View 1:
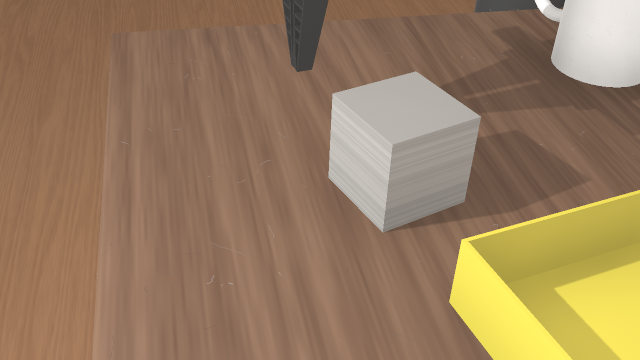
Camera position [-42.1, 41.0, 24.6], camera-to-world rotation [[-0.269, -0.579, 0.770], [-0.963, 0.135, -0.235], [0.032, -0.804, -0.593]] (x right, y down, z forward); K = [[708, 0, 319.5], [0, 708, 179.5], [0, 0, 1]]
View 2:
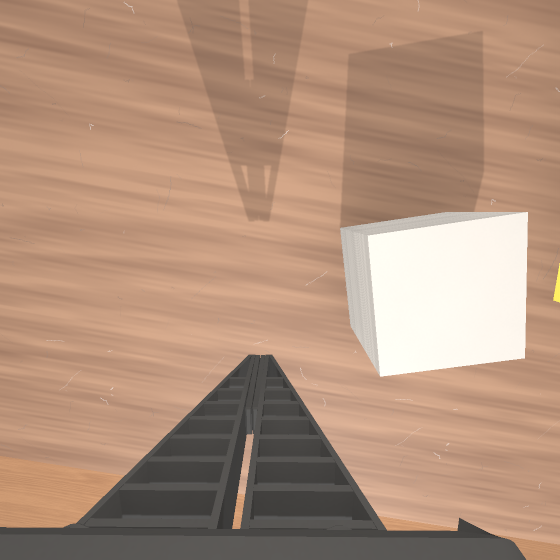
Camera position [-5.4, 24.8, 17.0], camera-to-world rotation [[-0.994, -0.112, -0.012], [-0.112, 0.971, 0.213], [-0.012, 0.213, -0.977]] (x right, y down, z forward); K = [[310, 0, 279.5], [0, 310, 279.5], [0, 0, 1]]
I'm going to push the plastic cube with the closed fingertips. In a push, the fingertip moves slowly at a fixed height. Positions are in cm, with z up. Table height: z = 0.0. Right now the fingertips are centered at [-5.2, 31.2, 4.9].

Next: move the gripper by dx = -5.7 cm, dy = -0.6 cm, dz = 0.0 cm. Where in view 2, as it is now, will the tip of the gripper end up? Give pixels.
[395, 365]

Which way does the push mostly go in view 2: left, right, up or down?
right

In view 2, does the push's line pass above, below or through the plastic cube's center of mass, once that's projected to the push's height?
Below it

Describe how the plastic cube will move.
It slides, and turns counterclockwise by about 20° (seen from above).
